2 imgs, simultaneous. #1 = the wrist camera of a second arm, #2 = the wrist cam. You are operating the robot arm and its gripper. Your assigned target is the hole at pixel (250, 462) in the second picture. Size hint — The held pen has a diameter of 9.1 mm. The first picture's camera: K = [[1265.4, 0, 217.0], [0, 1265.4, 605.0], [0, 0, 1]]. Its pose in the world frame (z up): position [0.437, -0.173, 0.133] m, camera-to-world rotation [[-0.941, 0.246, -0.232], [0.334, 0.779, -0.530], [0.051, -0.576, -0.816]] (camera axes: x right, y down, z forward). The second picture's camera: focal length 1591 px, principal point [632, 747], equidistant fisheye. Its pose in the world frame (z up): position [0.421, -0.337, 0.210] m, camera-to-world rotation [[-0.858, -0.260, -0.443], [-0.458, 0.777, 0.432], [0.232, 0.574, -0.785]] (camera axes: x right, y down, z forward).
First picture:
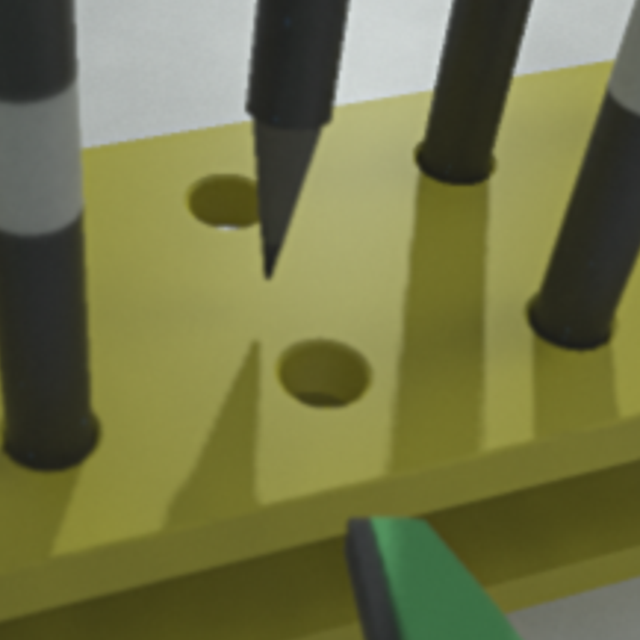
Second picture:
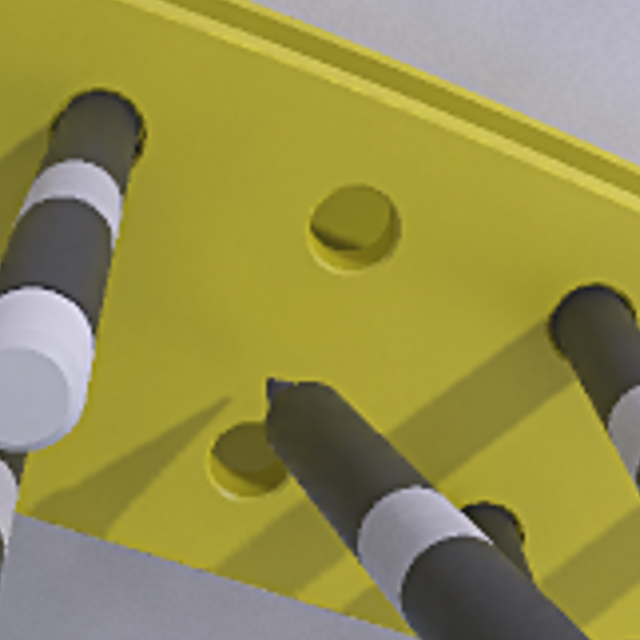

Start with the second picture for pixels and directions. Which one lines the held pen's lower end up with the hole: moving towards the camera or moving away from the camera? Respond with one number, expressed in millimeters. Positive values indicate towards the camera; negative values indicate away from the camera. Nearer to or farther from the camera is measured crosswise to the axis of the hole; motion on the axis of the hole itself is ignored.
-11.9

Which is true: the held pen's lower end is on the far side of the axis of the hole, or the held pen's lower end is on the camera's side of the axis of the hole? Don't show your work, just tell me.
Camera's side

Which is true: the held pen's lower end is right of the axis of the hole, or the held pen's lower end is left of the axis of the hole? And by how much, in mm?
2.9 mm right

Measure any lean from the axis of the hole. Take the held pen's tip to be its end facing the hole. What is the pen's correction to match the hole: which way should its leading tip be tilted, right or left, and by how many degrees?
Right, 10.6 degrees

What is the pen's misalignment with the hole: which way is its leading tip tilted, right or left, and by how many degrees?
Left, 10.6 degrees

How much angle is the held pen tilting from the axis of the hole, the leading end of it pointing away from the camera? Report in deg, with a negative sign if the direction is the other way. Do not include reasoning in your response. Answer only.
7.4

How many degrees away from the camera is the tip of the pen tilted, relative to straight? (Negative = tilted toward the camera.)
7.4°
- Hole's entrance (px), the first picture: [323, 373]
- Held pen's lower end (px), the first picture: [267, 278]
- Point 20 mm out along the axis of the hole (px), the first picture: [348, 223]
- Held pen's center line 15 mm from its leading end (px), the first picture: [284, 146]
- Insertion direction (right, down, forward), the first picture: [-0.05, 0.58, 0.82]
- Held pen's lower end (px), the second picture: [269, 381]
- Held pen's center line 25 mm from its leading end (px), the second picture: [321, 439]
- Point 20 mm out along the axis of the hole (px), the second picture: [255, 539]
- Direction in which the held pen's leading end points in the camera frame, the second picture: [-0.41, -0.44, 0.80]
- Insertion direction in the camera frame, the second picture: [-0.23, -0.57, 0.79]
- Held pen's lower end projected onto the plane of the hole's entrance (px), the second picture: [268, 368]
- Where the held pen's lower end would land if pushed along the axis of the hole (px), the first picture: [264, 306]

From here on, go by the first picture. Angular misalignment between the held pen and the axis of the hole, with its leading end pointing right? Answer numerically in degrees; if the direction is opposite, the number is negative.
-0.7

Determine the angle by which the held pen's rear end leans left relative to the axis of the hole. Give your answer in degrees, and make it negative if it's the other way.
-0.7
